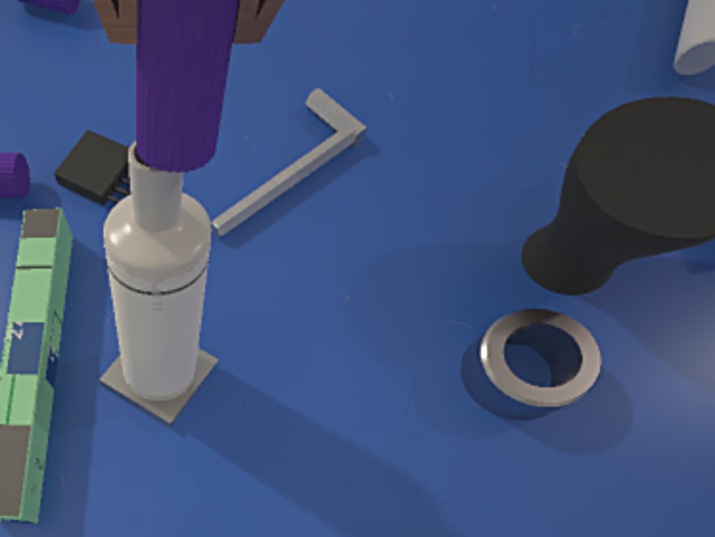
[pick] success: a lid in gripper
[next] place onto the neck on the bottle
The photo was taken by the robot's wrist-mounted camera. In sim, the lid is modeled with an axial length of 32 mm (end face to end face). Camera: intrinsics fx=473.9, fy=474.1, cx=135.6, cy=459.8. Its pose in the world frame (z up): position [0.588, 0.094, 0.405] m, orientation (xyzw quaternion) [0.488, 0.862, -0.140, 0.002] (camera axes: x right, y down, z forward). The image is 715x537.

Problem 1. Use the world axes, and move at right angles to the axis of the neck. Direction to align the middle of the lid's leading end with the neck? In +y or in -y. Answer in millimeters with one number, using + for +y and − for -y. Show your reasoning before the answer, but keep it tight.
Move right ≈ -4.3 mm, along [-0.51, 0.86, -0.08]
Move away from the camera ≈ -0.1 mm, along [-0.85, -0.52, -0.12]
y: -4.3 × 0.86 + -0.1 × -0.52 = -3.6 mm
Final answer: -3.6
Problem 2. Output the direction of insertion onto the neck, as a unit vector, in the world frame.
[0.15, -0.01, -0.99]
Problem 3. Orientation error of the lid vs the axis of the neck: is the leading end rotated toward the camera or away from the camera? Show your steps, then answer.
Leading end at (176, 146)
20 mm back along its center line: (184, 29)
If it were straight, that would be at (179, 34)
The difference has a component of 4.5 px away from the camera
At about 3.51 px/mm, that's 4.5 / 3.51 = 1.3 mm
Its back end leans asin(1.3 / 20) = 4° that way, so its leading end points toward the camera
Final answer: toward
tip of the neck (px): (156, 151)
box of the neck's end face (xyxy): [128, 132, 183, 171]
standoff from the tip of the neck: 0.8 mm
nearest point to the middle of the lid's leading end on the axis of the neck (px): (156, 147)
